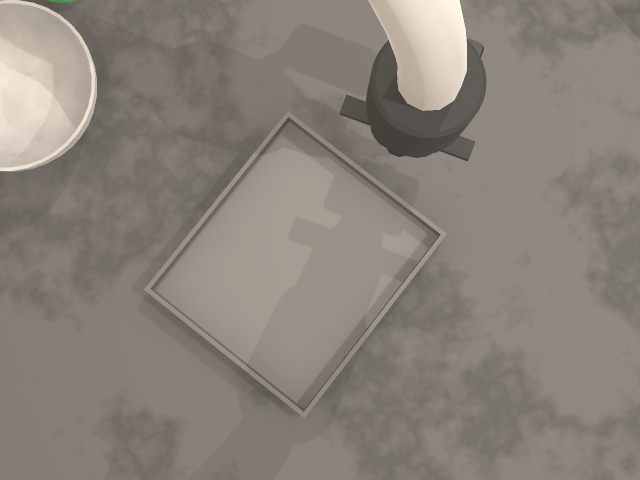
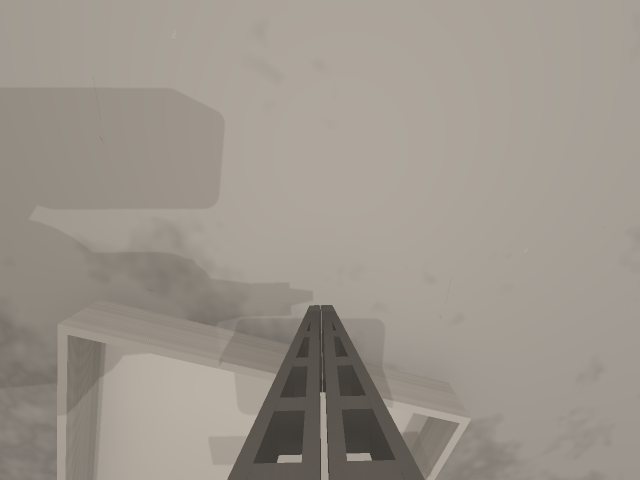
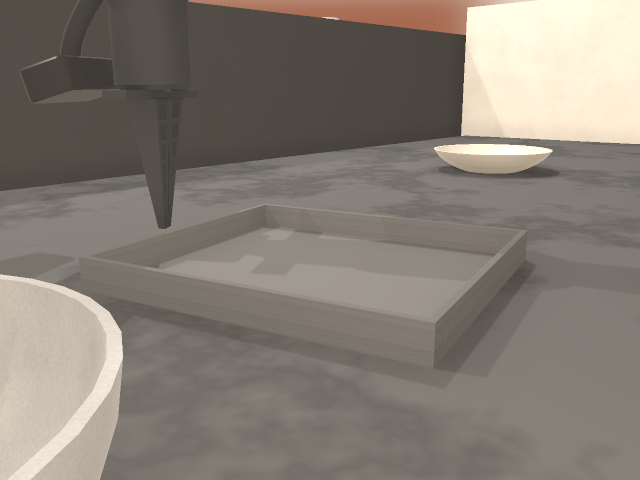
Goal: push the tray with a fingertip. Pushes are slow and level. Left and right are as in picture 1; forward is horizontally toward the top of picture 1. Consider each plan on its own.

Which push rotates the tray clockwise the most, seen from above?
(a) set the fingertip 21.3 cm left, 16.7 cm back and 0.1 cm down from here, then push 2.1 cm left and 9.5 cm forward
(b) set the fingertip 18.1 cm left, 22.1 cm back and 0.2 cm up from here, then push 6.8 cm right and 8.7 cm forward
(a)

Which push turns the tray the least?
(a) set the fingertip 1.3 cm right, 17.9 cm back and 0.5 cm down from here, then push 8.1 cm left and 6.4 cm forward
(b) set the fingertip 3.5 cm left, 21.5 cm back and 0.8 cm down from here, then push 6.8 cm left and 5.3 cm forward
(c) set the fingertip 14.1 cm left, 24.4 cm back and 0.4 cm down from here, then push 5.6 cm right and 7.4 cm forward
(a)

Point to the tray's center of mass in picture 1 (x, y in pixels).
(296, 262)
